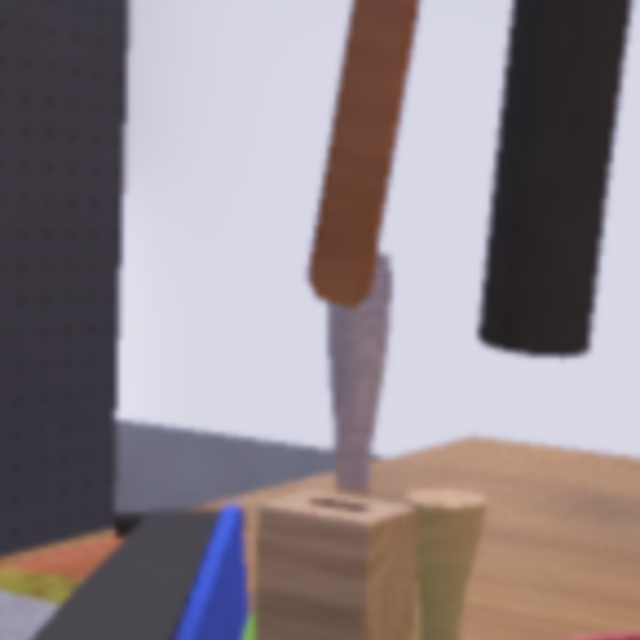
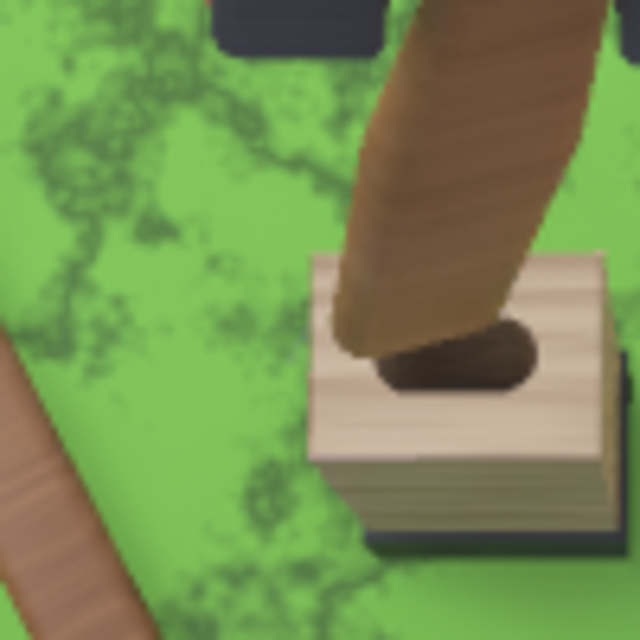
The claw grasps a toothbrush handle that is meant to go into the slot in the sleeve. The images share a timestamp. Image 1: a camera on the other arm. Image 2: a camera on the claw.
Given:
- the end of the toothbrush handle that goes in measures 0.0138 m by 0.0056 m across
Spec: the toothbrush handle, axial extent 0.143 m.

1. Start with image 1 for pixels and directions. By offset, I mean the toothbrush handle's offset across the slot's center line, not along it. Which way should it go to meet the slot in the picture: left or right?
Right
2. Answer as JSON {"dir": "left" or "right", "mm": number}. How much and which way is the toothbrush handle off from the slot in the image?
{"dir": "left", "mm": 2.5}
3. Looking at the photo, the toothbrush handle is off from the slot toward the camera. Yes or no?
Yes
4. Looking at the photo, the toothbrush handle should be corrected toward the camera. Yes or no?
No
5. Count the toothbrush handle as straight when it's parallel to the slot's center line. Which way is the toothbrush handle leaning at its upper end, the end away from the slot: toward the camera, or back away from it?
Toward the camera
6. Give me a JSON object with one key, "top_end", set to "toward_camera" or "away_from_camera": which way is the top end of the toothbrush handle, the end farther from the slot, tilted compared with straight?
{"top_end": "toward_camera"}
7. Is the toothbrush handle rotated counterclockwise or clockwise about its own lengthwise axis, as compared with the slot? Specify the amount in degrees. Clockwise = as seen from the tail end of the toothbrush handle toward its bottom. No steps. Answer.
16° counterclockwise
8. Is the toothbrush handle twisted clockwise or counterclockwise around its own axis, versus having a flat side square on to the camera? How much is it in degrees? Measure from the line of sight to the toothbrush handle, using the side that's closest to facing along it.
Hard to tell from this view: somewhere between 34° clockwise and 4° clockwise. A closer look or another angle would help.
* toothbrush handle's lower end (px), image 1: [335, 303]
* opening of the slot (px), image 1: [339, 504]
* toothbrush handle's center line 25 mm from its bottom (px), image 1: [356, 180]
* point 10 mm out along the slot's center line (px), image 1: [341, 456]
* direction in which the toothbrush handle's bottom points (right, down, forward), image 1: [-0.18, 0.97, 0.14]
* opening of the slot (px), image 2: [454, 355]
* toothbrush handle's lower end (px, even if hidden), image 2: [414, 319]
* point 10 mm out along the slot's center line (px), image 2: [445, 334]
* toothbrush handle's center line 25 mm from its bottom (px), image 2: [435, 252]
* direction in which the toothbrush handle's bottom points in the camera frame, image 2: [-0.06, -0.02, 1.00]
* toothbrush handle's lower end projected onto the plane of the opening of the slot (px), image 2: [456, 405]
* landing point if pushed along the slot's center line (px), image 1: [327, 508]
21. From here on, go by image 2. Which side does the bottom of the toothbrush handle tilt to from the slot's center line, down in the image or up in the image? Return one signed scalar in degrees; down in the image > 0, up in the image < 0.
0
